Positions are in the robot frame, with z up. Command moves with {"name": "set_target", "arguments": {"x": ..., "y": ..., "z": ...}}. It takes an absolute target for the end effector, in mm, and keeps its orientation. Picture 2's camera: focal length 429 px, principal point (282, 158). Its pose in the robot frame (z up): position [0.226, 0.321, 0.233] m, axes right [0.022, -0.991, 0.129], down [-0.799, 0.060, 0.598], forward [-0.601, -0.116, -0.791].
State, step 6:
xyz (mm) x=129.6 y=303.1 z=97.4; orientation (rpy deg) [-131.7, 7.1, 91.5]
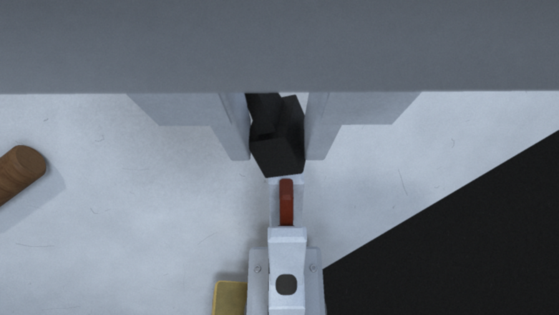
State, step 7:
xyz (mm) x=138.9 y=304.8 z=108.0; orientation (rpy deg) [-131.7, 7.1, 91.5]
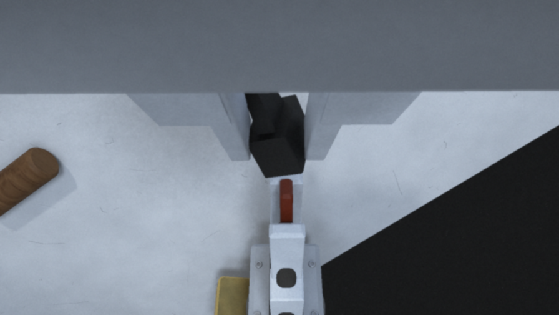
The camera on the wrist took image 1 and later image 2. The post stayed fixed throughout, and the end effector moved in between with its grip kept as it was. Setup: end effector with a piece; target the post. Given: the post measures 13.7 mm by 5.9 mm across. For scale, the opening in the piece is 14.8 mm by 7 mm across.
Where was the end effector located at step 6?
x=129.6 y=303.1 z=97.4
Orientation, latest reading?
[-131.7, 7.1, 91.5]
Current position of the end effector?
x=138.9 y=304.8 z=108.0
